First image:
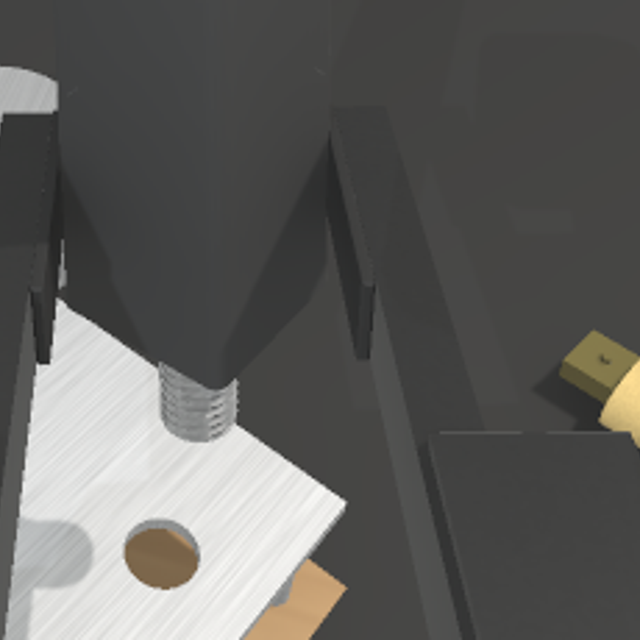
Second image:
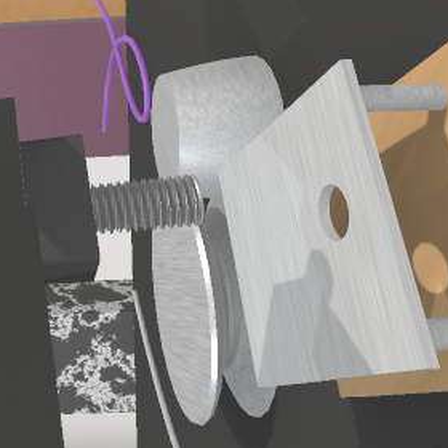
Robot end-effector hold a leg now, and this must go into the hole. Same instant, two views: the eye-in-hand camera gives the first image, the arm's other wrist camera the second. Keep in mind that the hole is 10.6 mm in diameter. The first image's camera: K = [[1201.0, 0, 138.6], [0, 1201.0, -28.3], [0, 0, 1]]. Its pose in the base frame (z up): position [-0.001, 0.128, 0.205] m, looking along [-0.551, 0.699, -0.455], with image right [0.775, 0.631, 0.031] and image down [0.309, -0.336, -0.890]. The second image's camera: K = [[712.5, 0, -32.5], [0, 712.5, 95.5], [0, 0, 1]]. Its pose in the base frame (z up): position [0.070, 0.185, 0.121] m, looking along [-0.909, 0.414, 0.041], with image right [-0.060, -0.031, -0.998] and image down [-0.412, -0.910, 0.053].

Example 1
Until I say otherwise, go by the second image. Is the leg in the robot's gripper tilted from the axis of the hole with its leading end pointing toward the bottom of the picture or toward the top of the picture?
Up

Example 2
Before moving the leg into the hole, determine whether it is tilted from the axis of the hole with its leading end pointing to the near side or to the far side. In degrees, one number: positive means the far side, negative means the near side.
-7

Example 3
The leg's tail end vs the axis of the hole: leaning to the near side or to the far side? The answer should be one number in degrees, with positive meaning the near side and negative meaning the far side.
-7

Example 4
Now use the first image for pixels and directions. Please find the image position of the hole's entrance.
x=161, y=552

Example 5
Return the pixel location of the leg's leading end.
x=198, y=414

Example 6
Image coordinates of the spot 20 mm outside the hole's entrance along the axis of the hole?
x=177, y=456

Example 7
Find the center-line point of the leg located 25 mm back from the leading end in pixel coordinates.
x=196, y=262

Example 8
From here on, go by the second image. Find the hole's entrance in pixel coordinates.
x=333, y=212

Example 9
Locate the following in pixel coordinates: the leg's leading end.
x=197, y=199

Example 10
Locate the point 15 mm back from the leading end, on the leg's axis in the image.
x=117, y=207

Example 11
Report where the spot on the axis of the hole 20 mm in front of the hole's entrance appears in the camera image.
x=228, y=215

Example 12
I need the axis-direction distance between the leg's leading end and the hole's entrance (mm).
25.5 mm

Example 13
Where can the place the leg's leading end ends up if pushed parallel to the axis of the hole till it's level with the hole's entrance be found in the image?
x=329, y=196

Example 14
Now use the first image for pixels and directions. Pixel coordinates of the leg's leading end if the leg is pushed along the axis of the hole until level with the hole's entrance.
x=176, y=538

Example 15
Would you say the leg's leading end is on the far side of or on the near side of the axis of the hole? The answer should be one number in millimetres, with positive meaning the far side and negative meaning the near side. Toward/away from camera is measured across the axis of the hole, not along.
2.6
